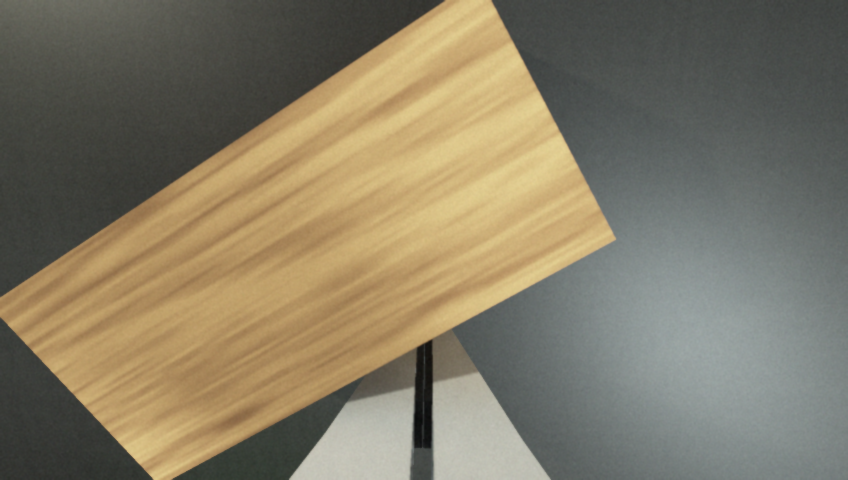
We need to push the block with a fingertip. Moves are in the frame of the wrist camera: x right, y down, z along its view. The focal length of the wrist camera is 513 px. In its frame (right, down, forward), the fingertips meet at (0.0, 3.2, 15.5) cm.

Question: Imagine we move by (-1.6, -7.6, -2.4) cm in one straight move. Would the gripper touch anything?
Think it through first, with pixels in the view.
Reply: Path of the gripper's tip: (424, 346) to (360, 68)
Height above the table: 1.4 cm to 1.4 cm
After 0.6 cm, a finger hits the block at (329, 392).
Answer: Yes

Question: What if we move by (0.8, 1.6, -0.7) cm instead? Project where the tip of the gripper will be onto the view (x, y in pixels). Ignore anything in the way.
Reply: (453, 406)

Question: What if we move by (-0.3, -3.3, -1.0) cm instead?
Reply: (415, 238)

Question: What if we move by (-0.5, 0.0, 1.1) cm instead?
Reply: (410, 339)
